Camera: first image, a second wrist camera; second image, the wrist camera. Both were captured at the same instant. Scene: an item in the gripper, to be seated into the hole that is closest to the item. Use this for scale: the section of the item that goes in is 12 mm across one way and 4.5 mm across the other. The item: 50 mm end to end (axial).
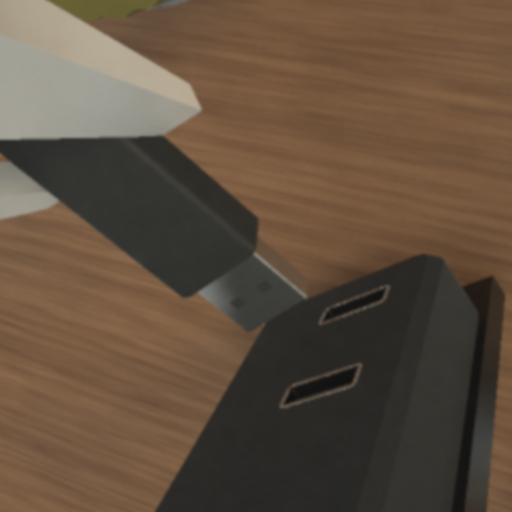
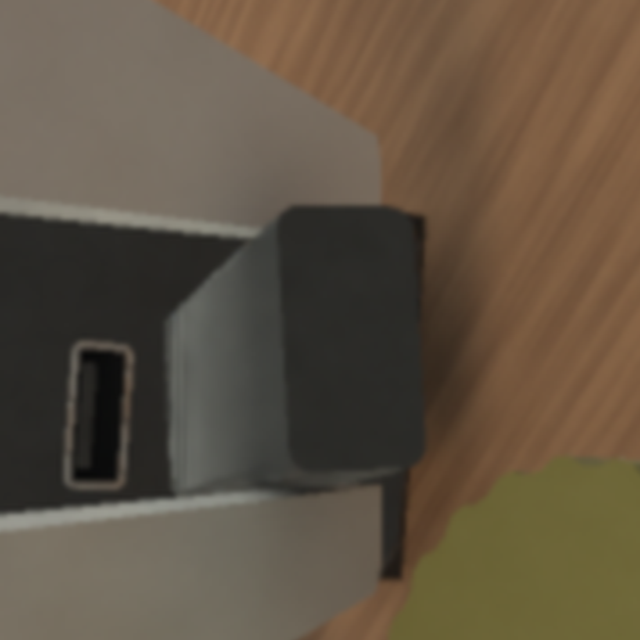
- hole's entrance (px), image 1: [320, 386]
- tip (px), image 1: [277, 306]
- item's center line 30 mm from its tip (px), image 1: [131, 185]
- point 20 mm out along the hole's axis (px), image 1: [247, 277]
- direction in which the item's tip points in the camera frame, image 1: [0.73, 0.62, 0.28]
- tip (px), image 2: [193, 421]
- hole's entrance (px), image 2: [98, 416]
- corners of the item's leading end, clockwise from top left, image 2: [164, 353], [215, 352], [222, 488], [170, 490]
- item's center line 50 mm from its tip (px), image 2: [350, 338]
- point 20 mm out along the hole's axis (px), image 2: [204, 422]
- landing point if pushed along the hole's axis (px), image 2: [125, 417]
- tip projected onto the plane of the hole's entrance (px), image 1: [324, 375]
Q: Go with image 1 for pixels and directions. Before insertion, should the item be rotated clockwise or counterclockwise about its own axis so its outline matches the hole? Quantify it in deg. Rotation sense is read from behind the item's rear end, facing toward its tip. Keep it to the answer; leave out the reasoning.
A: clockwise, 5°
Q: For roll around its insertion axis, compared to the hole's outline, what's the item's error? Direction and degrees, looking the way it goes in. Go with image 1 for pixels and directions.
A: Counterclockwise 5°
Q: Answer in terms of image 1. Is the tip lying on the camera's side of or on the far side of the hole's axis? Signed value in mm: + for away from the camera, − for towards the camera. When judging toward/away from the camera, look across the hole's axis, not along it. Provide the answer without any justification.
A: 2.3
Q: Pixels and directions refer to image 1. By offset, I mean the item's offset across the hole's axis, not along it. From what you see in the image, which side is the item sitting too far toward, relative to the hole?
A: The right
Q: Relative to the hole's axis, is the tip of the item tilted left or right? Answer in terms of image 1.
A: right
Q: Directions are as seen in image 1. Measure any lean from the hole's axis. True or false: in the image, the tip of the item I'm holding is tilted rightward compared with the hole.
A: True
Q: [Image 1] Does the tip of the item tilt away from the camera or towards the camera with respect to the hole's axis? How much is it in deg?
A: away, 13°
